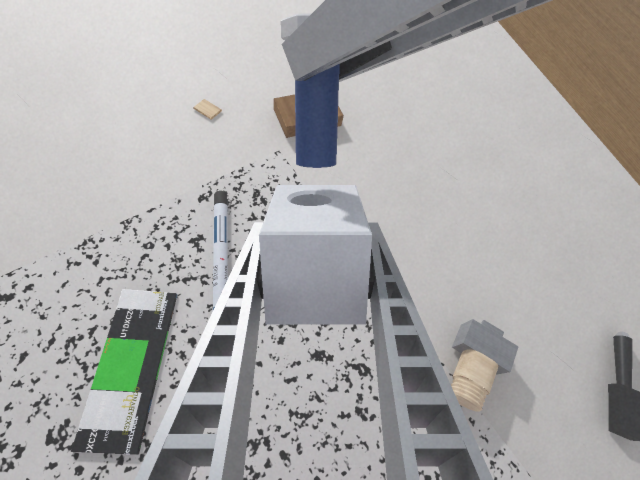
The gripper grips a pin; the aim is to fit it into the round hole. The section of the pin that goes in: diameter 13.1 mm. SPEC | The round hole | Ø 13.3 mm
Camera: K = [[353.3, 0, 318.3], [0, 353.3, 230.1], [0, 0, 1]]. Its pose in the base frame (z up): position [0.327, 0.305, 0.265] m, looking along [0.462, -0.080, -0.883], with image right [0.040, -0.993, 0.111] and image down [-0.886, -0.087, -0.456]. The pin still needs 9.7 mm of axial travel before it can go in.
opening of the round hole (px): (311, 197)
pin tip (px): (316, 163)
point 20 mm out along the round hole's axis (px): (310, 133)
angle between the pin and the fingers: 64.5 degrees
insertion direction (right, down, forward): [0.00, 0.91, 0.41]
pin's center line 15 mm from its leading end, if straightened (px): (316, 115)
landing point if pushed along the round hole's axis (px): (316, 192)
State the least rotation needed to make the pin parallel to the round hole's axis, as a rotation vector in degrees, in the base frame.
[0, -2, 1]
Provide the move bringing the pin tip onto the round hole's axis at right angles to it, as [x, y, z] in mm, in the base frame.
[-4.4, 1.8, 3.2]
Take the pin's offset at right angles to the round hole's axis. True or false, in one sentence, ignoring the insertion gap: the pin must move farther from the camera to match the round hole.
False, it must not move farther from the camera.
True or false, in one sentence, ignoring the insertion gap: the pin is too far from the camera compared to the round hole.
True, it is too far from the camera.
